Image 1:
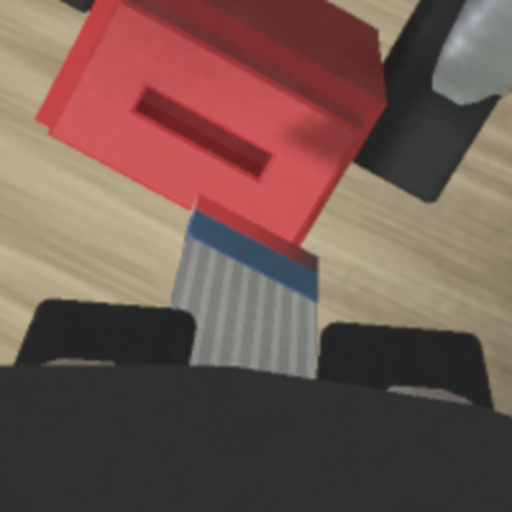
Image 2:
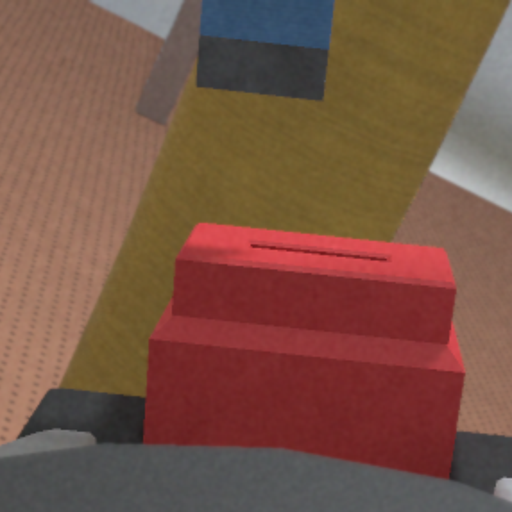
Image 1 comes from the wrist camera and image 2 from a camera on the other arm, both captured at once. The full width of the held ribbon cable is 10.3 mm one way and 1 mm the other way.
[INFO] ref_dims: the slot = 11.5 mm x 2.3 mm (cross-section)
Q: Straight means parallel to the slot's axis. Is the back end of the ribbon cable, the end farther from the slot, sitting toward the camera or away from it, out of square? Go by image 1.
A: Toward the camera

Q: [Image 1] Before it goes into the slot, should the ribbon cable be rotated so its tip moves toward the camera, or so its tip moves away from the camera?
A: It should be rotated so its tip moves toward the camera.

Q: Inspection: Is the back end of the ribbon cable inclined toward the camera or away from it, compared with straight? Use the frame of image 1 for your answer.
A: The back end is inclined 2° toward the camera.

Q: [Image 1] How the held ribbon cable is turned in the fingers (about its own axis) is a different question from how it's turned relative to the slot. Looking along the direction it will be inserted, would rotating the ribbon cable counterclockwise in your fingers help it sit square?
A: Yes

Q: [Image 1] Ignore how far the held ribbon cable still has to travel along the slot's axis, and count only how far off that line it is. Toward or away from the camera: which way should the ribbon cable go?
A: Toward the camera

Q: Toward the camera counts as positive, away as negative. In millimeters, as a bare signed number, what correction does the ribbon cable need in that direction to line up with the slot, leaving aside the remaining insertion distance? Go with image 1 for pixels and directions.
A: 3.2

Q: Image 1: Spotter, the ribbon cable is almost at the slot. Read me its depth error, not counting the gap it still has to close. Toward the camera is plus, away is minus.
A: -3.2 mm

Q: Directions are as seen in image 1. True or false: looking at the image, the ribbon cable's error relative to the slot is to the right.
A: True

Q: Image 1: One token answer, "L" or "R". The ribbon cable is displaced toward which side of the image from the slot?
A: R

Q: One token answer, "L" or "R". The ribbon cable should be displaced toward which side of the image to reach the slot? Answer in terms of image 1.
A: L
